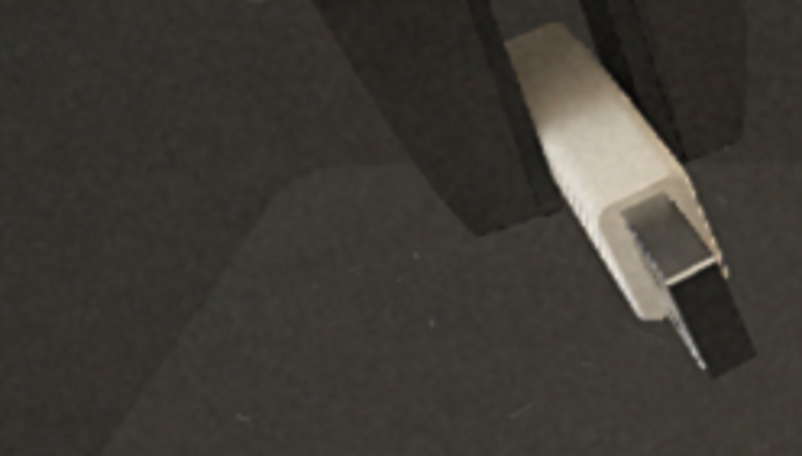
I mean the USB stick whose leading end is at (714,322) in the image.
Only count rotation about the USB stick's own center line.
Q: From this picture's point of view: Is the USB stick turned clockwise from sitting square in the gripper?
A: No

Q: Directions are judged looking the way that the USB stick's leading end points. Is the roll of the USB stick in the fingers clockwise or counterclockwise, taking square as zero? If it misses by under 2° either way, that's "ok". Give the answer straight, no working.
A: Clockwise
